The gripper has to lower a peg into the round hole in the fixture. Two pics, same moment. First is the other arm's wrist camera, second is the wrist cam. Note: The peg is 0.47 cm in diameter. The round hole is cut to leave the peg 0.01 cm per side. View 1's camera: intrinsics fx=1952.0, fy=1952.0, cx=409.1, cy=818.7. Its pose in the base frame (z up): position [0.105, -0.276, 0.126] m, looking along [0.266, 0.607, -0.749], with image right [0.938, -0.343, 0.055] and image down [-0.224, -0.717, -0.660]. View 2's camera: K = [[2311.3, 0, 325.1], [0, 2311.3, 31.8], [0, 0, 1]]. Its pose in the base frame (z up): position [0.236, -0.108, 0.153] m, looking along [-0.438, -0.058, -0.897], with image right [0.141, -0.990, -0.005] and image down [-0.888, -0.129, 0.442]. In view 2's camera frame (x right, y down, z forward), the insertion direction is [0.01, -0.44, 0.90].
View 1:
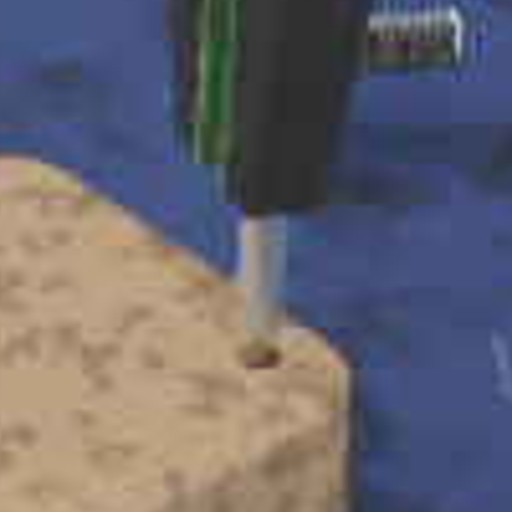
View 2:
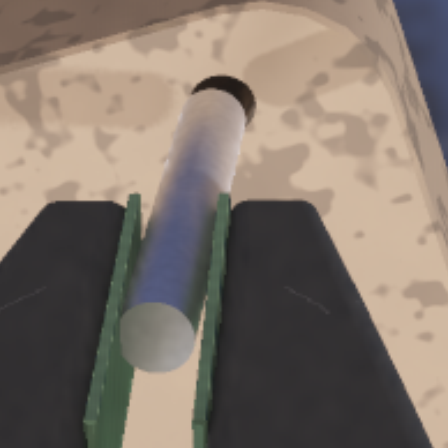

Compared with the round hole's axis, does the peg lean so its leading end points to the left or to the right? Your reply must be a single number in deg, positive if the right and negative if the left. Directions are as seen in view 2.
4
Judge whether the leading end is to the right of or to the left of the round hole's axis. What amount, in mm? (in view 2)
0.6 mm left
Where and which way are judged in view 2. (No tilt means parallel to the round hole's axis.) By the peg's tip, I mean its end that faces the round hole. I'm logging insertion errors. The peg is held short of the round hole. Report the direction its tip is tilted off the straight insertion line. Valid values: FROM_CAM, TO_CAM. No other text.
FROM_CAM
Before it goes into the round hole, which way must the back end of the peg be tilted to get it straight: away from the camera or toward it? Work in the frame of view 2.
The back end must be tilted 5° away from the camera.
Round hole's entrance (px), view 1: (257, 355)
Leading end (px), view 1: (258, 328)
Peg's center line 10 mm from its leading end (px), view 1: (264, 240)
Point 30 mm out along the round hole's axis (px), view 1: (256, 87)
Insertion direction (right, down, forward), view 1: [-0.05, 0.66, 0.75]
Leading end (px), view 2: (212, 119)
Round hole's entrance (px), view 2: (222, 105)
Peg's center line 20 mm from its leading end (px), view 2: (180, 242)
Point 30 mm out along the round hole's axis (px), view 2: (200, 334)
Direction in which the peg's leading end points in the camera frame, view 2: [0.06, -0.36, 0.93]
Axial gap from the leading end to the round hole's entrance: 2.9 mm
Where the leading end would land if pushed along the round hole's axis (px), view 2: (214, 100)
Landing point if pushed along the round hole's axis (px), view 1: (258, 351)
